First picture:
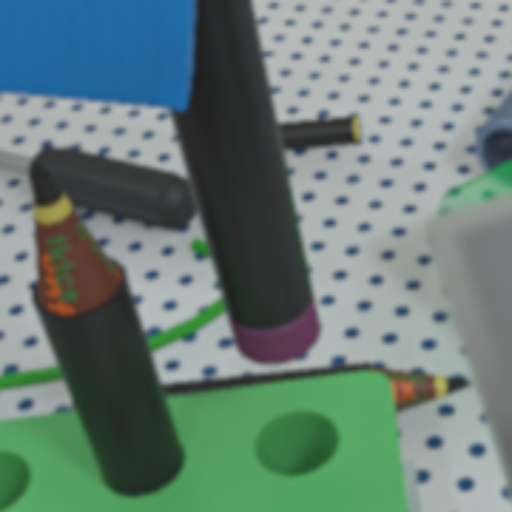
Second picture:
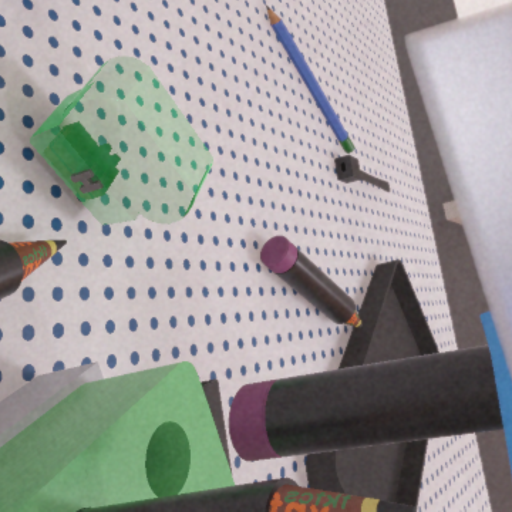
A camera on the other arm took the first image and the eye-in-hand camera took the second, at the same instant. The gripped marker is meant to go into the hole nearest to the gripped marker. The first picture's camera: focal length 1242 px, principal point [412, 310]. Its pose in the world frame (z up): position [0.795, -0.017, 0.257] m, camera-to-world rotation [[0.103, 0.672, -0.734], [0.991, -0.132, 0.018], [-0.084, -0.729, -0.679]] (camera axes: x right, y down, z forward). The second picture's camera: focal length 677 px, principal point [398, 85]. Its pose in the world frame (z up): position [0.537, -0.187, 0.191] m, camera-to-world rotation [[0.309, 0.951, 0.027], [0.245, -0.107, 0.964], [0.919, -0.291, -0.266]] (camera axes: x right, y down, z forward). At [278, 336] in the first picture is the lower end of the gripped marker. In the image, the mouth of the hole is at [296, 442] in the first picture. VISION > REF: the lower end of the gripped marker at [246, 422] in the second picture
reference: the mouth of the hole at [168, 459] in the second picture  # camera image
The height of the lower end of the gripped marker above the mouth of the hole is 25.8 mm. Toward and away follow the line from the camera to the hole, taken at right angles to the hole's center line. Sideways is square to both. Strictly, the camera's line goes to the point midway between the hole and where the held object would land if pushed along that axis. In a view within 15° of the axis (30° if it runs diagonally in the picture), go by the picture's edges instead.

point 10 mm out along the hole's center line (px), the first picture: [289, 410]
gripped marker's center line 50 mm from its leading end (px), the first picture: [229, 137]
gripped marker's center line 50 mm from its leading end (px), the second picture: [430, 395]
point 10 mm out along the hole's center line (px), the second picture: [200, 453]
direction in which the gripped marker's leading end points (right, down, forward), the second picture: [-0.92, 0.26, 0.28]
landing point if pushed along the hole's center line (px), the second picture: [162, 437]
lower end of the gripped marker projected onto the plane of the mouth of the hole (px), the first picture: [297, 421]

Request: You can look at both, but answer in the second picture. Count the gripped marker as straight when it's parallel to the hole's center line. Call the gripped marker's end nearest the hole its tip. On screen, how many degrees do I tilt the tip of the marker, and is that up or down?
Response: 2°, down

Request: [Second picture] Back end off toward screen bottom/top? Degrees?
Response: Toward screen bottom, 2°

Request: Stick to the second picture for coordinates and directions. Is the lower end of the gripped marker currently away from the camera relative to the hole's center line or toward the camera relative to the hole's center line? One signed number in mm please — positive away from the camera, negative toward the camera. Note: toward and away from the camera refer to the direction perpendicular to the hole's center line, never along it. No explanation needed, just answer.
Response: -2.5

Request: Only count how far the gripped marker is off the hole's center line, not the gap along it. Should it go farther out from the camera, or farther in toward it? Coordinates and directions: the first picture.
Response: Farther in toward the camera, 5.9 mm.

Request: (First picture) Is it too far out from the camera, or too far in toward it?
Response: Too far out from the camera, 5.9 mm.

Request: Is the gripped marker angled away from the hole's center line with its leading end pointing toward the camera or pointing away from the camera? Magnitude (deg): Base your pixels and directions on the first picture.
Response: away, 2 deg
